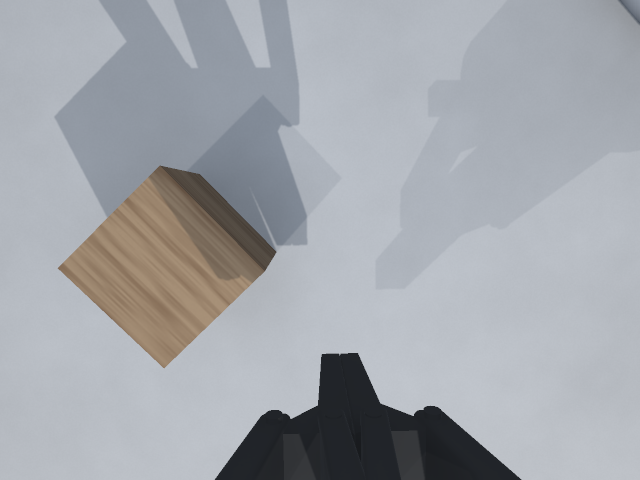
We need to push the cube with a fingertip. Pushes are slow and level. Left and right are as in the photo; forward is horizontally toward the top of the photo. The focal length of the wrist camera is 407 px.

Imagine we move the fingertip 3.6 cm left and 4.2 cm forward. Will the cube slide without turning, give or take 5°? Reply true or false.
false
